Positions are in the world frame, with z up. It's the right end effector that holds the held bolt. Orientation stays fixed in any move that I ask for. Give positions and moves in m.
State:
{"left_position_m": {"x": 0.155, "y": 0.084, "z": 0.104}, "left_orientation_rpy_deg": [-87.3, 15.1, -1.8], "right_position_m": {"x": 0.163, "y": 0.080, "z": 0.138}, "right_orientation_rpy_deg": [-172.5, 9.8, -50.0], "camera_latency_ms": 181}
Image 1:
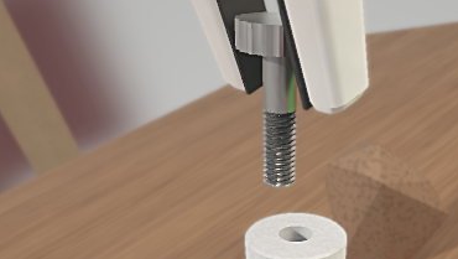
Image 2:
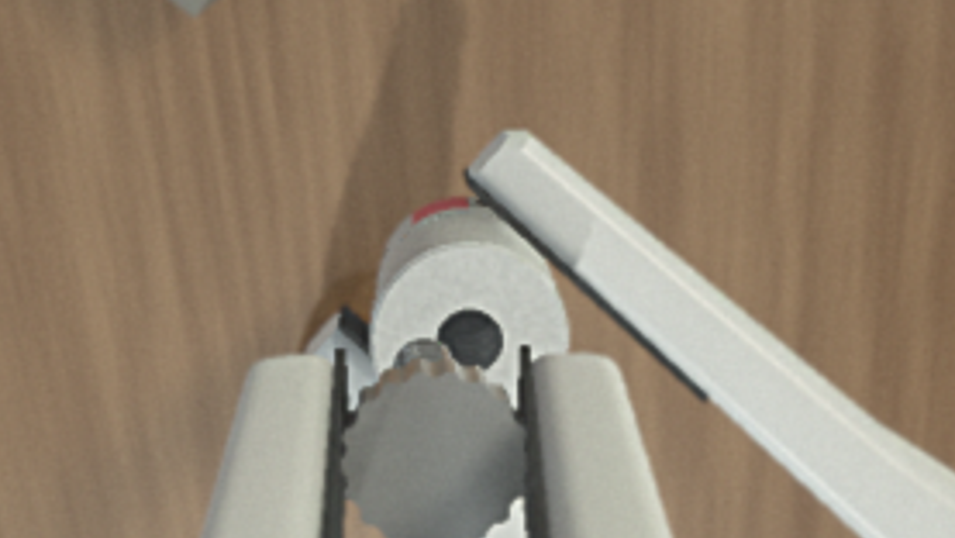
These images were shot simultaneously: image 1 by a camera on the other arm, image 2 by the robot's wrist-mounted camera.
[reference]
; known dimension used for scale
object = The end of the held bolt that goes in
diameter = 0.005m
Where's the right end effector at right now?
{"x": 0.163, "y": 0.080, "z": 0.138}
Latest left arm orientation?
[-87.3, 15.1, -1.8]
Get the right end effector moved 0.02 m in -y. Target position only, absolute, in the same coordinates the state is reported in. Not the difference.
{"x": 0.163, "y": 0.060, "z": 0.138}
